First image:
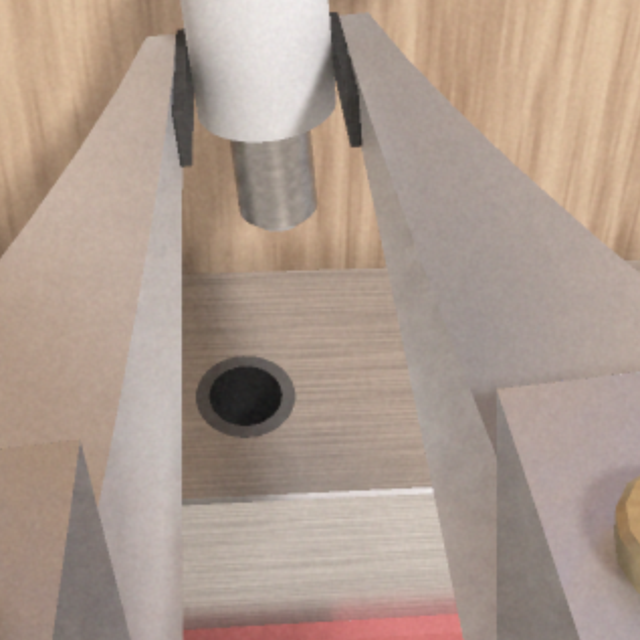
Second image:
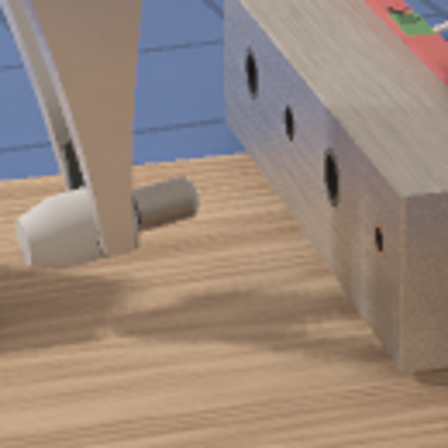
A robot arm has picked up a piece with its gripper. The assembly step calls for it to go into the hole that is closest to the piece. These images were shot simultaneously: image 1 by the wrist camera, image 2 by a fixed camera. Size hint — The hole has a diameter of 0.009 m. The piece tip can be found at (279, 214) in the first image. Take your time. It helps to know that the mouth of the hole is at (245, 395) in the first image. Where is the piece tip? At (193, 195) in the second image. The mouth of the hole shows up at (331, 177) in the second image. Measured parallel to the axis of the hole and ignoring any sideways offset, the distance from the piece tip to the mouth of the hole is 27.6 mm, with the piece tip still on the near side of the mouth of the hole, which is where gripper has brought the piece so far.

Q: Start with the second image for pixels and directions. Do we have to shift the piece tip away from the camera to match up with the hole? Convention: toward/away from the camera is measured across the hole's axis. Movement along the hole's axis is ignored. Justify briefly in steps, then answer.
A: The second image: tip at (193, 195), hole at (331, 177)
The first image: tip at (279, 214), hole at (245, 395)
Let g be the gap along the axis, d the offset away from the second image's camera, and s the offset downward in the second image
s ≈ 0.7 mm
In the second image it looks 27.8 mm out along the axis: 0.97 g + 0.26 d = 27.8
In the first image it looks 3.5 mm across the axis (right is positive): 0.9 d - 0.43 s = 3.5
Solving: g = 27.5 mm, d = 4.2 mm
Answer: No
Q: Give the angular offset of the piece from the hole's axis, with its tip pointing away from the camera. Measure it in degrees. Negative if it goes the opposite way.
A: +3
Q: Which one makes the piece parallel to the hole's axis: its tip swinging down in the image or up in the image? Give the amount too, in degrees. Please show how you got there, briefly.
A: Tip at (193, 195)
30 mm back along its center line: (50, 235)
If it were straight, that would be at (44, 211)
The difference has a component of 24.3 px down in the image
At about 5.11 px/mm, that's 24.3 / 5.11 = 4.8 mm
Its tail end leans asin(4.8 / 30) = 9° that way, so its tip points up in the image
Answer: Down, 9°
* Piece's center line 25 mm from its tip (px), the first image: (255, 9)
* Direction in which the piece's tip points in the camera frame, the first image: [0.09, 0.88, 0.46]
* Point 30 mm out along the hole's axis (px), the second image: (186, 192)
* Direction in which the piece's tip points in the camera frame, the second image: [0.91, -0.24, 0.34]
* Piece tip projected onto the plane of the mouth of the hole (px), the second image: (326, 181)
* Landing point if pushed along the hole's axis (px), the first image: (274, 379)
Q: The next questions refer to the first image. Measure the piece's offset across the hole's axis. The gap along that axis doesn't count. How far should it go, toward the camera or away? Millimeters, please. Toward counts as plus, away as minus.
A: +2.5 mm
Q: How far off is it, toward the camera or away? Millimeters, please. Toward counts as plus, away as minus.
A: -2.5 mm
